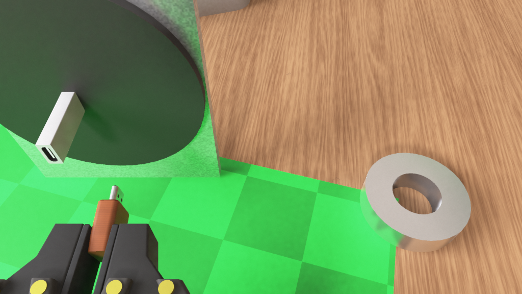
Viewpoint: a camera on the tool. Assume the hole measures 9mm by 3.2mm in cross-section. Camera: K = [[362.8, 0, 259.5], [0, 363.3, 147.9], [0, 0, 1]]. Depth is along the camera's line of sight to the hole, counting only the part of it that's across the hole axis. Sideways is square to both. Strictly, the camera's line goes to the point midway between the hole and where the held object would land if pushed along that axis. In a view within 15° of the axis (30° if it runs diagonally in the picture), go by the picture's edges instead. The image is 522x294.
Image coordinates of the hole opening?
(49, 154)
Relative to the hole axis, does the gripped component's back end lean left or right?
Right
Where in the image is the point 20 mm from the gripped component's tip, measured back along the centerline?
(107, 242)
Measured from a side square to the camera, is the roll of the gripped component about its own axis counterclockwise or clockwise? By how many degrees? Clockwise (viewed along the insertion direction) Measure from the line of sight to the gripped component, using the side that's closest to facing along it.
Counterclockwise, 23°
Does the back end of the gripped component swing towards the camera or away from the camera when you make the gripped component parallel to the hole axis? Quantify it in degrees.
Towards, 5°
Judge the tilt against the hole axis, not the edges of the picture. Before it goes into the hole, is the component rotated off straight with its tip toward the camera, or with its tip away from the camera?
It's rotated with its tip toward the camera.
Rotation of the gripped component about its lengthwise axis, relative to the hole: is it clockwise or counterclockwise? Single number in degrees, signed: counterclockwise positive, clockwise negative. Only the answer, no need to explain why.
0
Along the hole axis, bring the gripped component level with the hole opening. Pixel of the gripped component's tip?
(125, 165)
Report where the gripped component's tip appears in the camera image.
(118, 190)
